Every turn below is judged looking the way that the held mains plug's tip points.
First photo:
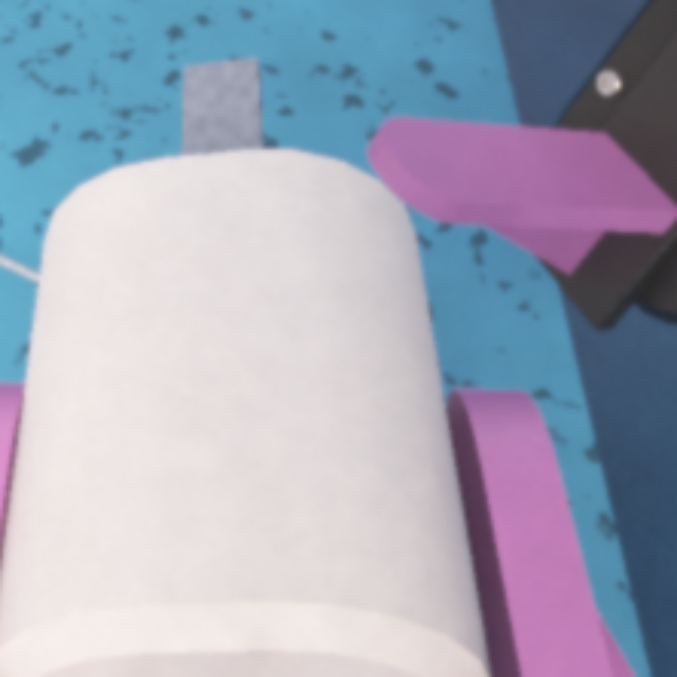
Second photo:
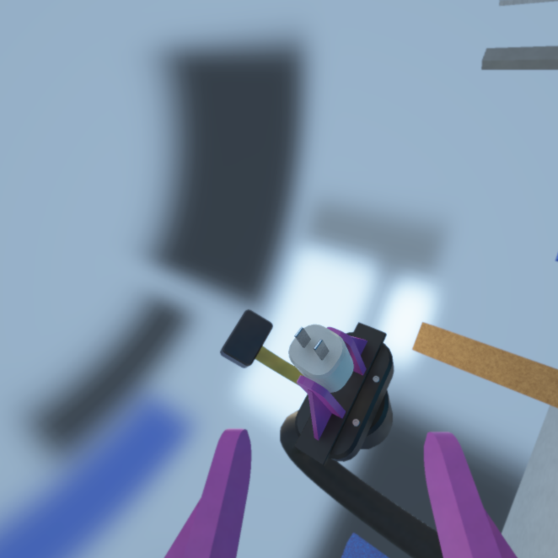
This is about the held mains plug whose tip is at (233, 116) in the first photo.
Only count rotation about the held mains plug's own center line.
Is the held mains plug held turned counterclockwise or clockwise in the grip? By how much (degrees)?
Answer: 8° counterclockwise
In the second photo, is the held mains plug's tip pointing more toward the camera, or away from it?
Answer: Toward
